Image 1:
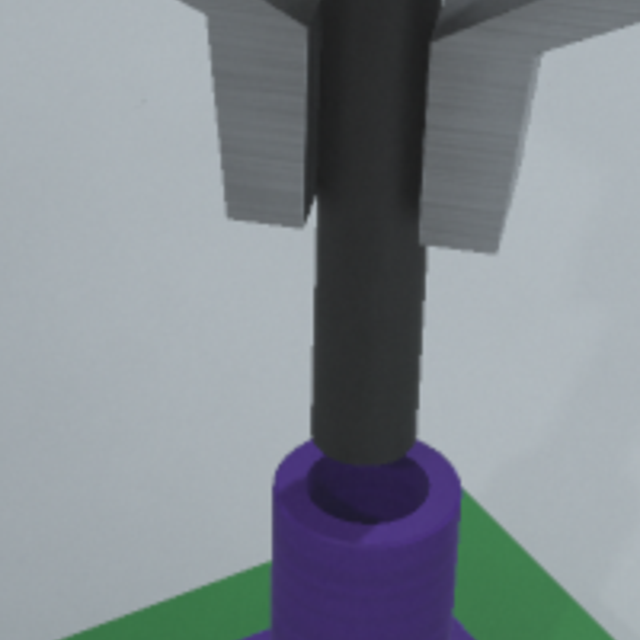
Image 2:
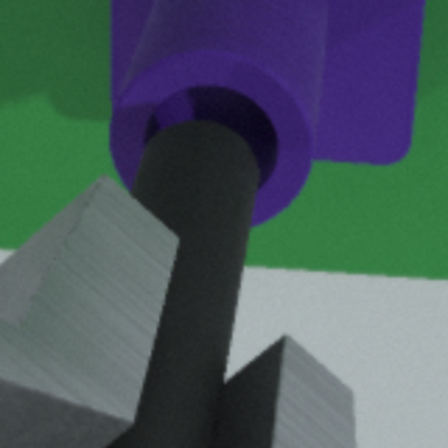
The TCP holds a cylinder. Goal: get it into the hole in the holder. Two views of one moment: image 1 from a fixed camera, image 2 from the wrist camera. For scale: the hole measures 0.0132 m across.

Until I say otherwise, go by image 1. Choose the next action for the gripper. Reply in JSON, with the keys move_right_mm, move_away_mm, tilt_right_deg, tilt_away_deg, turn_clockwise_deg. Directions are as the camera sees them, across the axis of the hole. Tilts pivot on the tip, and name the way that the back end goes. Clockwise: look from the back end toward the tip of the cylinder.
{"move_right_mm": 0.6, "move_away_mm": -0.2, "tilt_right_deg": 0, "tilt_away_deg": 0, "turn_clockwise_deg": 0}
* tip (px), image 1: (363, 432)
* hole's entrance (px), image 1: (367, 484)
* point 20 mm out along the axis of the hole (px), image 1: (374, 330)
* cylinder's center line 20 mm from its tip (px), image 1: (370, 274)
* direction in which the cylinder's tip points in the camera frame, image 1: [-0.02, 0.81, 0.59]
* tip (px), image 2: (199, 173)
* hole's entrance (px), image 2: (211, 146)
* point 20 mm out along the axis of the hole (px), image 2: (185, 252)
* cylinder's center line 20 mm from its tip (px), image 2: (171, 288)
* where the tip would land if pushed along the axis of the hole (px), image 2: (207, 141)
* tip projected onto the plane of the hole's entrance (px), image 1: (361, 482)

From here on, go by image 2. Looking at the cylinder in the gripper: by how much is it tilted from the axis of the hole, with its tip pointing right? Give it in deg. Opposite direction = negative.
0
